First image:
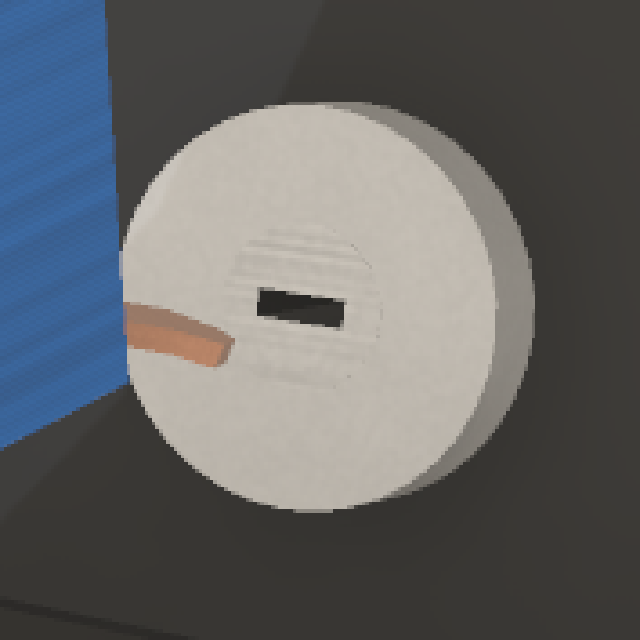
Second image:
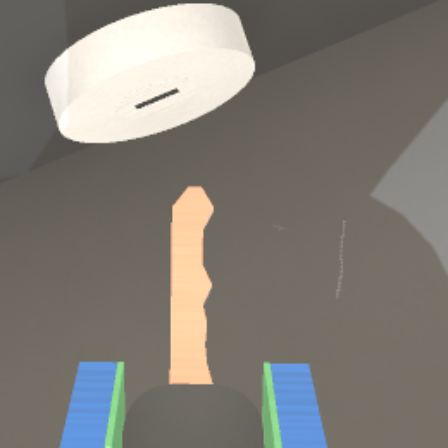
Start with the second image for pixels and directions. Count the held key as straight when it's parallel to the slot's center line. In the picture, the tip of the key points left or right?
right

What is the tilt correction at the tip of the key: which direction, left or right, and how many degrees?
Left, 17°

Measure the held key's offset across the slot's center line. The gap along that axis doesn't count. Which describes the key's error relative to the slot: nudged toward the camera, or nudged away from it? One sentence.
It's nudged away from the camera.

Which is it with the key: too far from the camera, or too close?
Too far from the camera, 1.3 mm.

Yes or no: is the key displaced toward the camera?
No

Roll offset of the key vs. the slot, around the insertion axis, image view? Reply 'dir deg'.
cw 17

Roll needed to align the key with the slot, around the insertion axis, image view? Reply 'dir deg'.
ccw 17

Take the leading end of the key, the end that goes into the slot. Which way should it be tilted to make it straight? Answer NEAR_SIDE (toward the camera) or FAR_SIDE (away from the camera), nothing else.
NEAR_SIDE

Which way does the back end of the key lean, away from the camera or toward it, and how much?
Toward the camera, 5 degrees.

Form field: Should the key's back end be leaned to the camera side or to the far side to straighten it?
The back end should be leaned 5° to the far side.

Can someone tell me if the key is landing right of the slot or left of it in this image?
It's landing right of it.

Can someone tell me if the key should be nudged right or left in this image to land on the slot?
It should be nudged left.

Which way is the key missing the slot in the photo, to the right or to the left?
It's missing it to the right.
